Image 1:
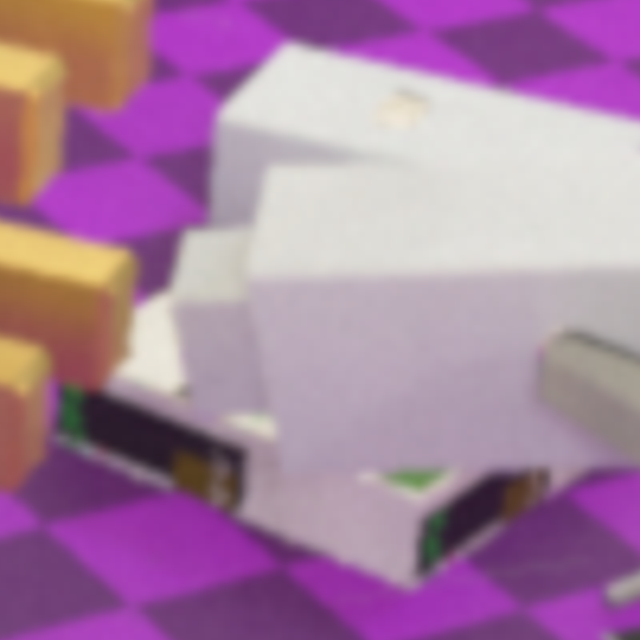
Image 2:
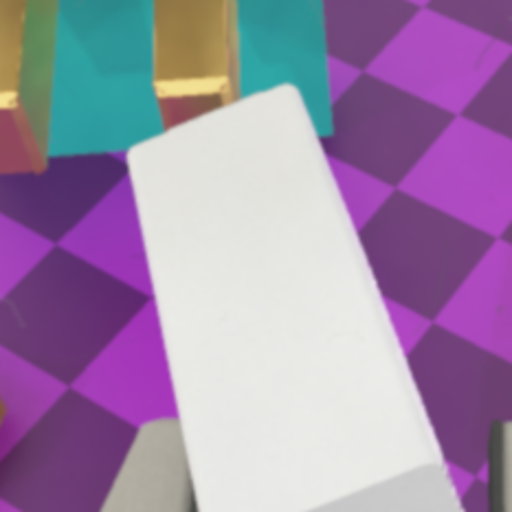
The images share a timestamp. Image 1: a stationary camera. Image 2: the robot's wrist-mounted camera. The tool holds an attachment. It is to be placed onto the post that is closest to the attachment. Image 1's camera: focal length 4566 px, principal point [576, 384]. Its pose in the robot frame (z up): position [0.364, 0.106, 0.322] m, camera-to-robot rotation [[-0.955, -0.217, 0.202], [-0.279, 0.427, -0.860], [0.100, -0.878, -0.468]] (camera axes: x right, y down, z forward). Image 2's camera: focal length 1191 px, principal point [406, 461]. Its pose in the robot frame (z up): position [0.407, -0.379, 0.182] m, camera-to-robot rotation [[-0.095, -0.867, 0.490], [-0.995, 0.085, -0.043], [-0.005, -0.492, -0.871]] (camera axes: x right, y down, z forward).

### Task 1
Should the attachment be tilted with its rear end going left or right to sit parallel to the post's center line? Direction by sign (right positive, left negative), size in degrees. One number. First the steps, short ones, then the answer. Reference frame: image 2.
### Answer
Leading end at [241, 165]
50 mm back along its center line: [321, 426]
If it were straight, that would be at [253, 486]
The difference has a component of 65.9 px right
At about 8.87 px/mm, that's 65.9 / 8.87 = 7.4 mm
Its rear end leans asin(7.4 / 50) = 9° that way, so its leading end points left
Final answer: -9
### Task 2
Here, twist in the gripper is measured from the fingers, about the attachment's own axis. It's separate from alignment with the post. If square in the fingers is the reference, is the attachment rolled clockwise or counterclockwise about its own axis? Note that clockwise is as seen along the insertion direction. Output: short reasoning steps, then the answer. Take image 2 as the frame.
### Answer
Across its leading end, its midline runs from [192, 185] to [290, 145]
Square in the fingers, that would run from [188, 174] to [293, 157]
So it's rolled about 16° counterclockwise
Final answer: counterclockwise
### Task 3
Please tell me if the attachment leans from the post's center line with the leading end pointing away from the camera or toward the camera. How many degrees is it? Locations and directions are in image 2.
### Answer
away, 12 degrees
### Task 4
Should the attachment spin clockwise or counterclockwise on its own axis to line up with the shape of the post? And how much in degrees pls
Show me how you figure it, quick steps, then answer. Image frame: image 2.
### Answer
Across its leading end, its midline runs from [192, 185] to [290, 145]
Matched to the post, that would run from [188, 176] to [293, 155]
So it's rolled about 13° counterclockwise
Final answer: clockwise, 13 degrees
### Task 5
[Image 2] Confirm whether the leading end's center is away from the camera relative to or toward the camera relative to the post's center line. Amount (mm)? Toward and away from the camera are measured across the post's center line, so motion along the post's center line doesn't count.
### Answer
away, 0.4 mm
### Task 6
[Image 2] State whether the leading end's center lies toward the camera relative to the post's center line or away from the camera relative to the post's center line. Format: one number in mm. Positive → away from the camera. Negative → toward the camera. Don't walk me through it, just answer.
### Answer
0.4
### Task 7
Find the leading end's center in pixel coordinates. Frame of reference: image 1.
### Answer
[189, 324]
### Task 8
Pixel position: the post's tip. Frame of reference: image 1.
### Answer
[122, 323]
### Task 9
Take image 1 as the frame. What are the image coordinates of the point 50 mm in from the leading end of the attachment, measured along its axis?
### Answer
[591, 312]
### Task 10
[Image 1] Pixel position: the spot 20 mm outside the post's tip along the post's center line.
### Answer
[277, 359]
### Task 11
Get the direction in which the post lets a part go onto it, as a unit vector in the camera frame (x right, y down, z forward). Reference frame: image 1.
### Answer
[-0.96, -0.22, 0.20]
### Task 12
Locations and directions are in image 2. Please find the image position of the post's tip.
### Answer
[199, 127]
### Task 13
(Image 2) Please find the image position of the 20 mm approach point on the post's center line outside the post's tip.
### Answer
[201, 239]
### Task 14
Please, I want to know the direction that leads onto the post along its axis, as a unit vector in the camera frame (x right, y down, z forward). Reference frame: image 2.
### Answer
[-0.09, -0.87, 0.49]
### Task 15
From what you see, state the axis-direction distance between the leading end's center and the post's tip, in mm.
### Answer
6.7 mm
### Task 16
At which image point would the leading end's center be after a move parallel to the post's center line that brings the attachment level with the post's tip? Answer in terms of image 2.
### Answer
[240, 130]
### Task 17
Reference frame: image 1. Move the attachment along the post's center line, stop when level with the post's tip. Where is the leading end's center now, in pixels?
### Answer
[138, 312]
